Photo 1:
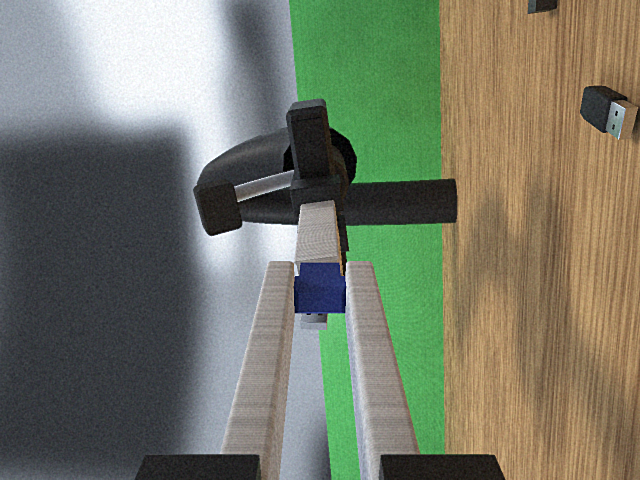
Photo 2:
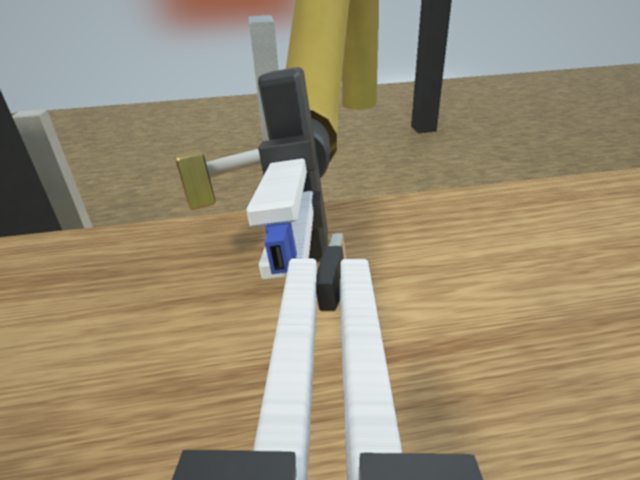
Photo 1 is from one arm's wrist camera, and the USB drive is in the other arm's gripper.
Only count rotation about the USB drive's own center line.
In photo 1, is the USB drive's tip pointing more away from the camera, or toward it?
Toward
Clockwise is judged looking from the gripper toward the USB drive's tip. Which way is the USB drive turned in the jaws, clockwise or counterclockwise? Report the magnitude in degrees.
Counterclockwise, 8°
